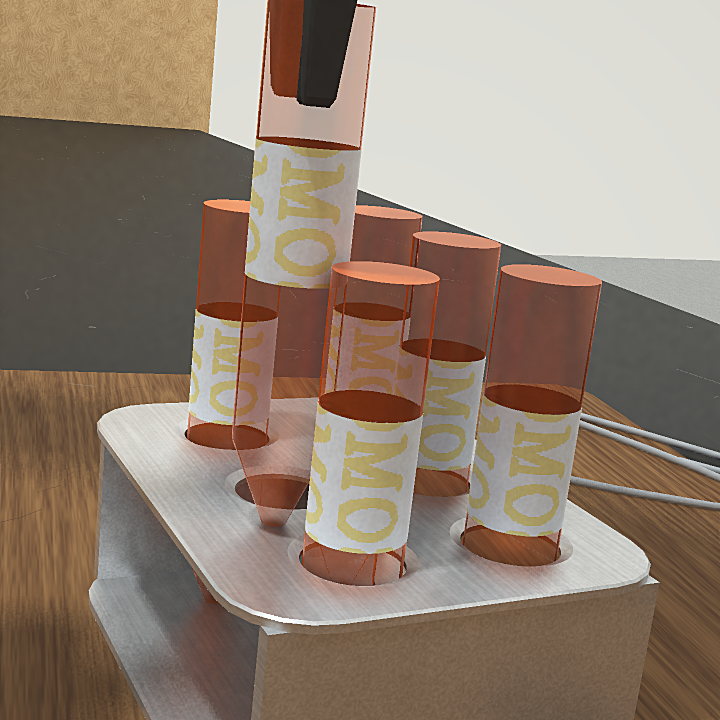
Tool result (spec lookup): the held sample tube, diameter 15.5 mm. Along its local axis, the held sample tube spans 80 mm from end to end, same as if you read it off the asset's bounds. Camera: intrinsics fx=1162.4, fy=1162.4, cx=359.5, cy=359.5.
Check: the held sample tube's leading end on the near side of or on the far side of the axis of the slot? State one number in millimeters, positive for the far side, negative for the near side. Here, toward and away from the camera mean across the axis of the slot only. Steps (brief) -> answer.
Leading end at [273, 522], slot at [282, 486]
Gap along the axis ≈ 0.1 mm
Pushed straight in, it lands at [273, 522]
Its miss has a component of 37.1 px to the near side
Scale that way ≈ 2.3 px/mm
Offset = 37.1 / 2.3 = 16.1 mm
Final answer: -16.1
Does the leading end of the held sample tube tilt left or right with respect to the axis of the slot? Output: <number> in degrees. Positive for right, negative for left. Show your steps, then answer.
Leading end at [273, 522]
50 mm back along its center line: [302, 210]
If it were straight, that would be at [302, 210]
The difference has a component of 0.0 px right
At about 6.74 px/mm, that's 0.0 / 6.74 = 0.0 mm
Its tail end leans asin(0.0 / 50) = 0° that way
Final answer: 0
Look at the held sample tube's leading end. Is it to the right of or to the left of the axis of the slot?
Left
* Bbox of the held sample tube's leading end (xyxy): [261, 517, 285, 526]
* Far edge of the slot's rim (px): [284, 469]
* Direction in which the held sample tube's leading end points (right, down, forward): [-0.11, 0.96, 0.26]
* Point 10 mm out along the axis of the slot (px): [288, 431]
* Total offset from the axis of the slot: 16.2 mm
